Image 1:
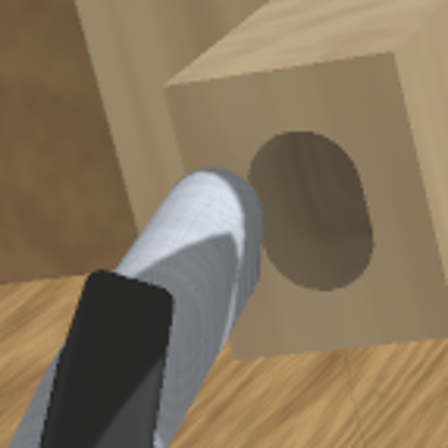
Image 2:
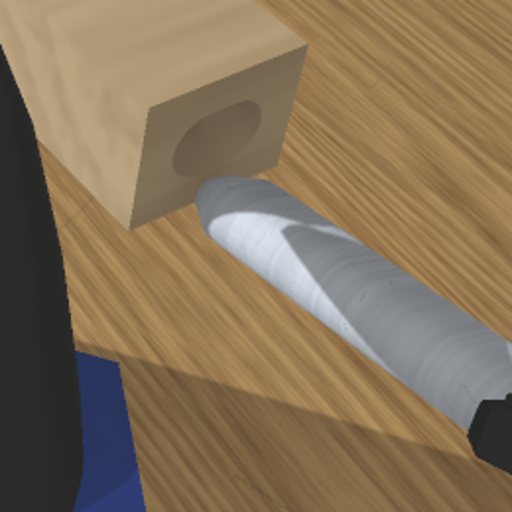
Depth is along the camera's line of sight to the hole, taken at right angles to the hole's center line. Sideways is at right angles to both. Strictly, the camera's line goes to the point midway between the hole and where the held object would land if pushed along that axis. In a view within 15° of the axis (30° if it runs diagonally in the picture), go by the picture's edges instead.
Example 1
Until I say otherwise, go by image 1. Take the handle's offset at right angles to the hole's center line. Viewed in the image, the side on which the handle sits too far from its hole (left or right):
Left
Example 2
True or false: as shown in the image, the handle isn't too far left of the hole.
False
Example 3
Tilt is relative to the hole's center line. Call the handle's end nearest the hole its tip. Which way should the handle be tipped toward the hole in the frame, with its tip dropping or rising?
rising
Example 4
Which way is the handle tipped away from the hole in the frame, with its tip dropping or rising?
dropping
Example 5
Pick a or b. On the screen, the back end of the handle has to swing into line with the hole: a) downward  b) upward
a
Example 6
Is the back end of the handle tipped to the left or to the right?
right
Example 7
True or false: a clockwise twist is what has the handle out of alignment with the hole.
True
